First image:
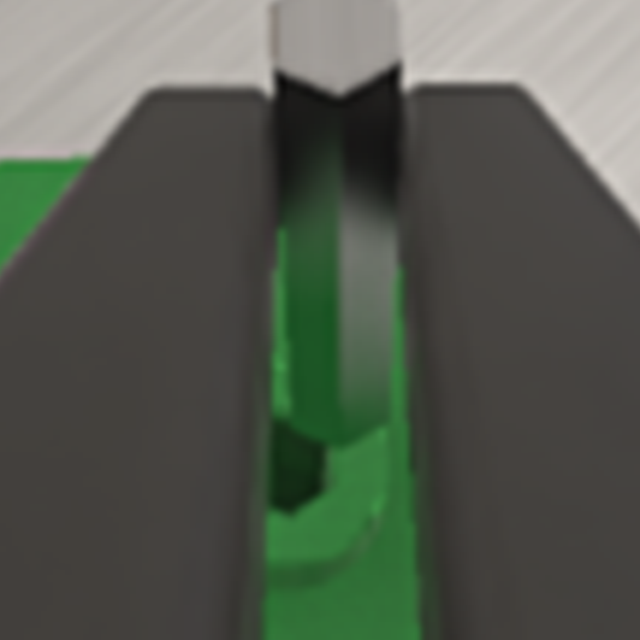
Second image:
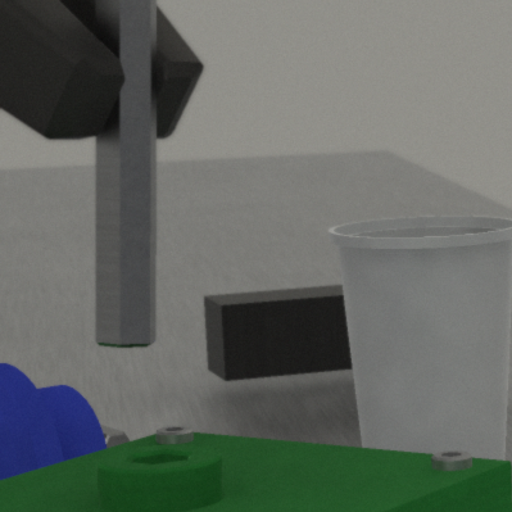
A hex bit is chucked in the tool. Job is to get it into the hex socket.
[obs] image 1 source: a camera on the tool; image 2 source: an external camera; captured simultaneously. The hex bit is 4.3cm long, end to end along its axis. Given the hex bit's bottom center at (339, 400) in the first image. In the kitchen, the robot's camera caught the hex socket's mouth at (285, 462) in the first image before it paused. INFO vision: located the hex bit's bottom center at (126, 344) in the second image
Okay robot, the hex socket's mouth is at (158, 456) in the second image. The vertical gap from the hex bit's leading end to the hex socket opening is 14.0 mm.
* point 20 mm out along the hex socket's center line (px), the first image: (302, 338)
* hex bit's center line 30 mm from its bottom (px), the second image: (126, 89)
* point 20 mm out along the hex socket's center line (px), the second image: (148, 291)
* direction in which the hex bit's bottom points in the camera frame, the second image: [-0.02, 0.99, 0.13]
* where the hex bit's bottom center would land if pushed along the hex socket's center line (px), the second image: (133, 459)
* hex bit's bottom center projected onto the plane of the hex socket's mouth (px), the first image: (324, 483)

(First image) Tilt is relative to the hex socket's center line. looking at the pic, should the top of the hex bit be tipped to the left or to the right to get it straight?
right

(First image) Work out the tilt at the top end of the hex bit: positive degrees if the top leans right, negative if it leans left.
-4°

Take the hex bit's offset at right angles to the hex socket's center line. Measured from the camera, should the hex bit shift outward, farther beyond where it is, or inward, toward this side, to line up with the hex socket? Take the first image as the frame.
Outward

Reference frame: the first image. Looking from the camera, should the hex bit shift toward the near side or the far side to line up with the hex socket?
Far side

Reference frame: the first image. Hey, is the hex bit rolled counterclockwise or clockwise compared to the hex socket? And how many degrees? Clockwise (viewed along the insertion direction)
clockwise, 1 degree

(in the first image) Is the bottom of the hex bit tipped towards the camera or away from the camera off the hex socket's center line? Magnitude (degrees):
0 degrees
